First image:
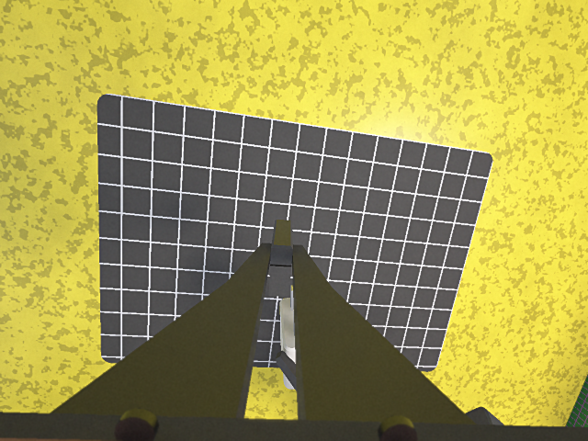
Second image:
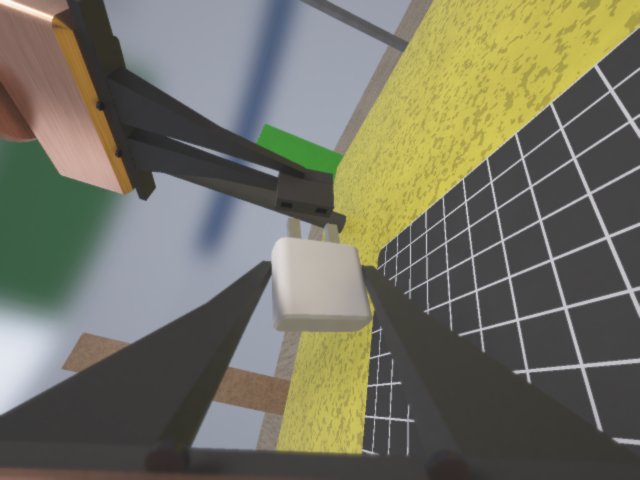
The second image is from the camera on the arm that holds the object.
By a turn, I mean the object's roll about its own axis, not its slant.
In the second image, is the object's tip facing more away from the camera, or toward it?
Away

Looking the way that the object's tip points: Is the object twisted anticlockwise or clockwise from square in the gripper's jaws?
Clockwise

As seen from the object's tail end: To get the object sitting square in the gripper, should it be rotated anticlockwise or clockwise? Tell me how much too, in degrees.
19° anticlockwise
